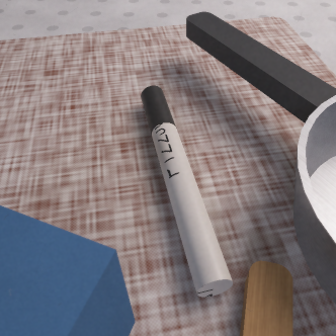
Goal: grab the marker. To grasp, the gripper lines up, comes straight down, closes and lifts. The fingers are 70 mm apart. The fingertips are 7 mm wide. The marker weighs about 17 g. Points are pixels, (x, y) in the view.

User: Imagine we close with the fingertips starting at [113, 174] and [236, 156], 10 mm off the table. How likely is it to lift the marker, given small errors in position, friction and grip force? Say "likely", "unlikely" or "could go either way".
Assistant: could go either way
